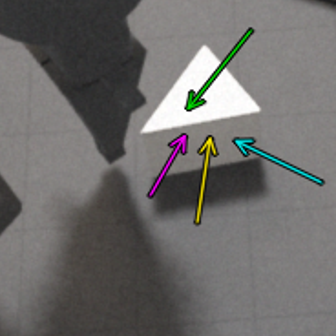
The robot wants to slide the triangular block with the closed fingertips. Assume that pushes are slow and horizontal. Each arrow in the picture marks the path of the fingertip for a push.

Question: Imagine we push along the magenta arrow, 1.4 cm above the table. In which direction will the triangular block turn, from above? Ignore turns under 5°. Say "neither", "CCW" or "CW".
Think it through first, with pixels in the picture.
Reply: The push goes from (150, 195) to (184, 136).
In the picture, it goes mostly up.
The center of mass is at (205, 119). Projected to the push's height, it's at (206, 128).
The push's line passes left of the center of mass.
Pushing up, left of the center of mass, turns it clockwise.
Answer: CW
